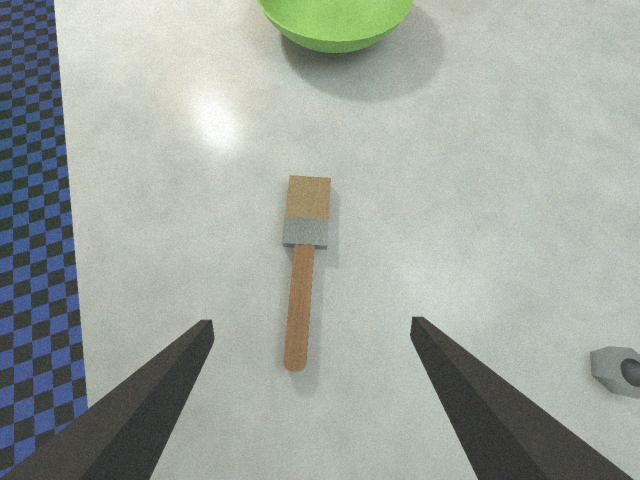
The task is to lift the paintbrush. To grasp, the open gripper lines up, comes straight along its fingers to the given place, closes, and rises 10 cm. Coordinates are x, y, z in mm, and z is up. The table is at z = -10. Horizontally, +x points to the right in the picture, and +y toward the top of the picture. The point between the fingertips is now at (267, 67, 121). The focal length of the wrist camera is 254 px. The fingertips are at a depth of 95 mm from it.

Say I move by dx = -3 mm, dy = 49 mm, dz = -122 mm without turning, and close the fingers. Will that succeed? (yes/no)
yes

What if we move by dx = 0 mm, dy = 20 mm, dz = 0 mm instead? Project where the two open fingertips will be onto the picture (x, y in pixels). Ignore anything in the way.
(219, 276) and (405, 274)

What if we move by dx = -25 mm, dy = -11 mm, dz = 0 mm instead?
(137, 362) and (346, 358)
